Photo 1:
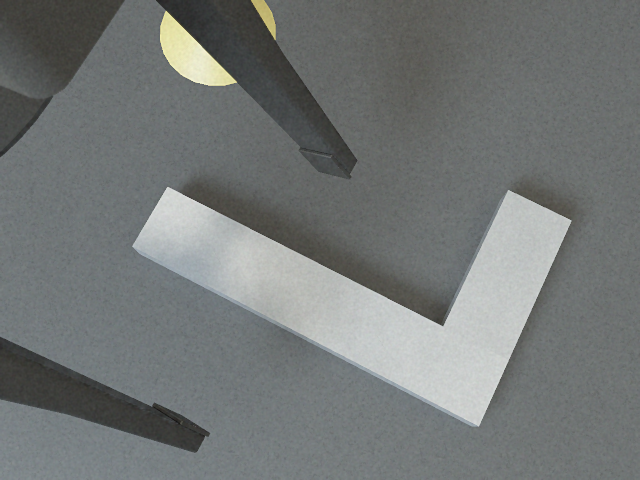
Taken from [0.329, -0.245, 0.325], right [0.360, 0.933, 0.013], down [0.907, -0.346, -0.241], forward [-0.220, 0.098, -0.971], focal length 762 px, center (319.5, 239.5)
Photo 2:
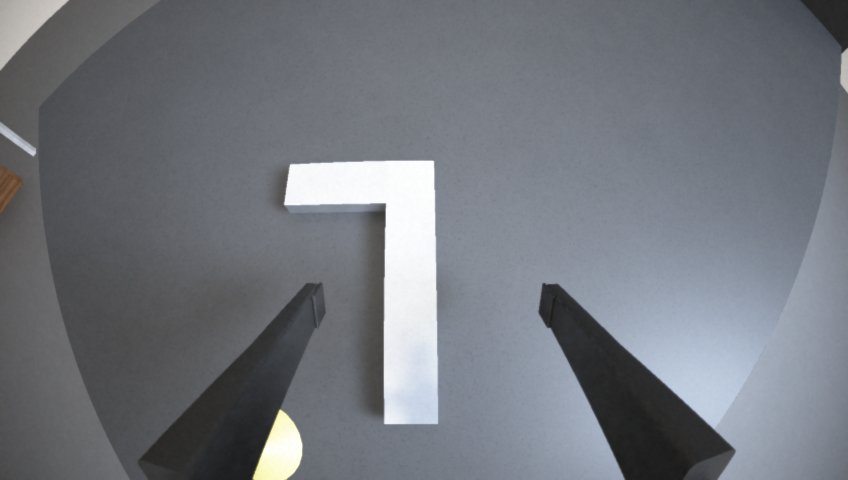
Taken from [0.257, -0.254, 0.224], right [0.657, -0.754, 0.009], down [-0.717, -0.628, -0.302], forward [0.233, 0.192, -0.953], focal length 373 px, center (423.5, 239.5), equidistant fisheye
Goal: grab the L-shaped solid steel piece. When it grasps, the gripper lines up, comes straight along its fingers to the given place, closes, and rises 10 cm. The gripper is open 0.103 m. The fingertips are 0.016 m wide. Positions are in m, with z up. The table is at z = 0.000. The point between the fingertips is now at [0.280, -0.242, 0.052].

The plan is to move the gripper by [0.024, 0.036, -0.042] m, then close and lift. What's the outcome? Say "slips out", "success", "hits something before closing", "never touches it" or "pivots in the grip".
success
